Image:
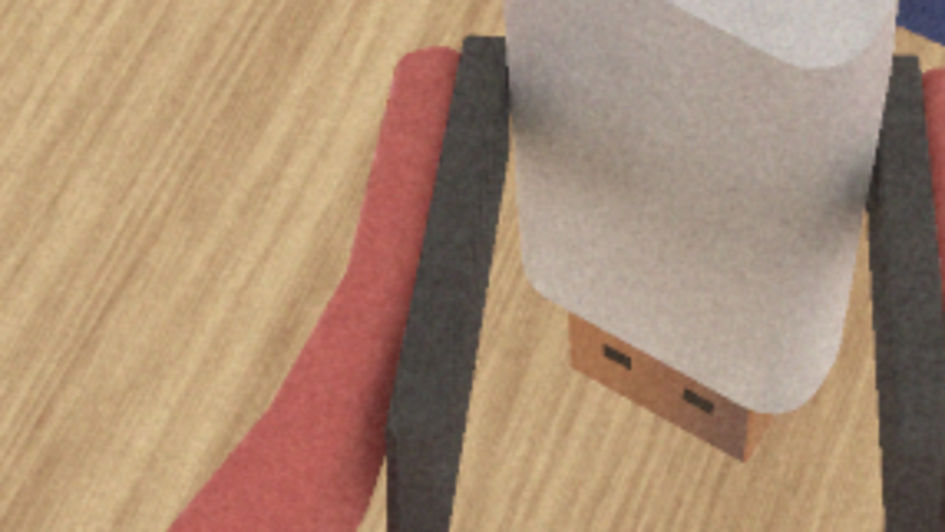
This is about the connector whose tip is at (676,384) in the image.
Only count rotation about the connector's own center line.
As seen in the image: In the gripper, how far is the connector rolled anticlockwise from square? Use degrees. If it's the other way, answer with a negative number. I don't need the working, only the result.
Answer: -28
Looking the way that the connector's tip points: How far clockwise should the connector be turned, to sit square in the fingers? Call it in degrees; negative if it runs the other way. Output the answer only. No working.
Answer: -28
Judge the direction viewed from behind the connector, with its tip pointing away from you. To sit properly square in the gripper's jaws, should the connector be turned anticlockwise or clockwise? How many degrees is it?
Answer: 28° anticlockwise
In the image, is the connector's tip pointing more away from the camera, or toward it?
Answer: Away
